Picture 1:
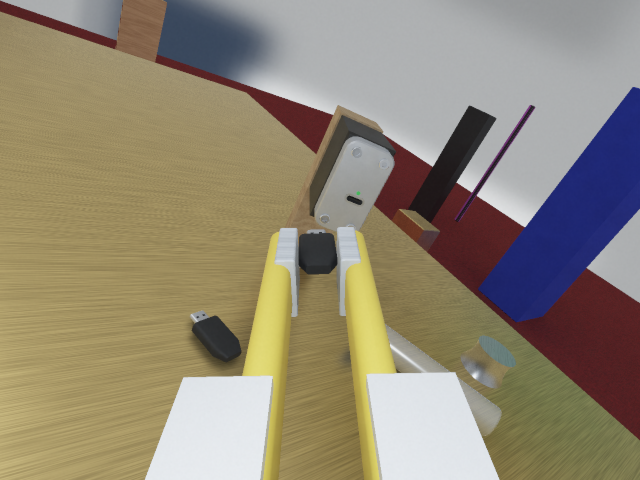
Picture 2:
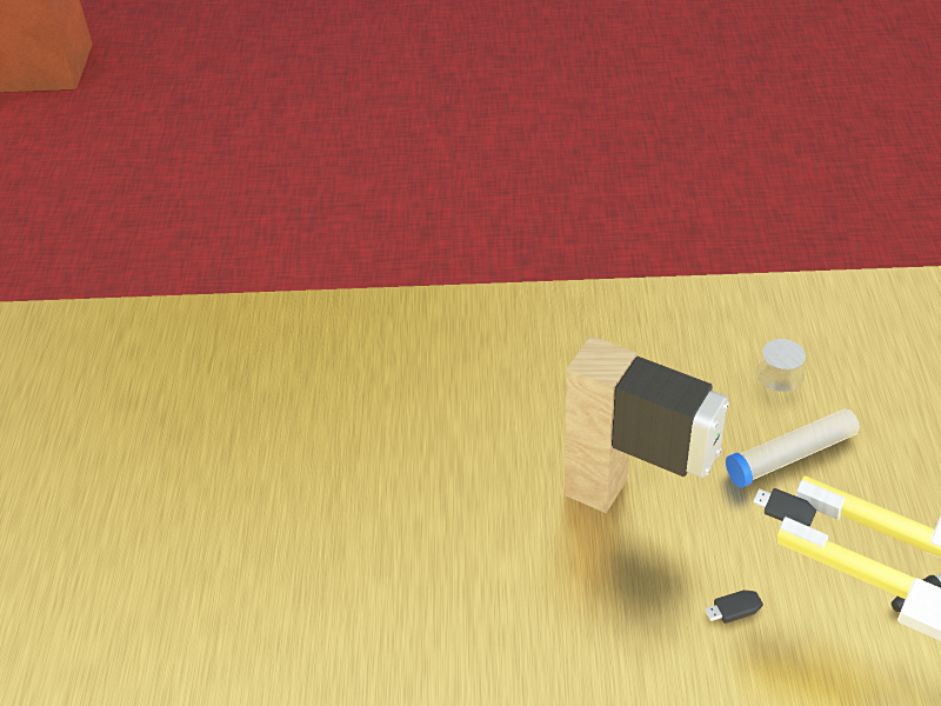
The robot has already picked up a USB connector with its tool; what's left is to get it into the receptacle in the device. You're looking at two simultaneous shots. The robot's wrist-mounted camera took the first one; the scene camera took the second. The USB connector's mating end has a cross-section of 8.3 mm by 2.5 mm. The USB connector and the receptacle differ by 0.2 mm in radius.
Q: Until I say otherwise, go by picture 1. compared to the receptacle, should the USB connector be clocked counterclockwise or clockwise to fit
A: clockwise
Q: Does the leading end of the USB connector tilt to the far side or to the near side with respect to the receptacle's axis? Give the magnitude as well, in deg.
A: 1 deg to the far side
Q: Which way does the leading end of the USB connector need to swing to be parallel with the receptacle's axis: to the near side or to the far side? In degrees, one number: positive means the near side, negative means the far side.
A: +1
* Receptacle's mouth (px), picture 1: [354, 200]
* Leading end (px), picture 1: [316, 231]
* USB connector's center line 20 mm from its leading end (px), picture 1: [317, 254]
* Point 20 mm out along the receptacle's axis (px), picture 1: [359, 216]
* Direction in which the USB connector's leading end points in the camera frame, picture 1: [-0.04, -0.46, 0.89]
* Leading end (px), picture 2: [756, 495]
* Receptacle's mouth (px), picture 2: [716, 439]
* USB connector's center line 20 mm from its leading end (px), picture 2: [792, 510]
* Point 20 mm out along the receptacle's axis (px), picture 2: [751, 453]
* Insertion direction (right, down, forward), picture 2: [-0.86, -0.34, 0.38]
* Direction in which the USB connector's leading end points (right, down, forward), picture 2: [-0.86, -0.33, 0.39]
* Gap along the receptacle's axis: 31 mm
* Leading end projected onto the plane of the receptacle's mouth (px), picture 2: [701, 473]
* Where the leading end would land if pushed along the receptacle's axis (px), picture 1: [315, 204]
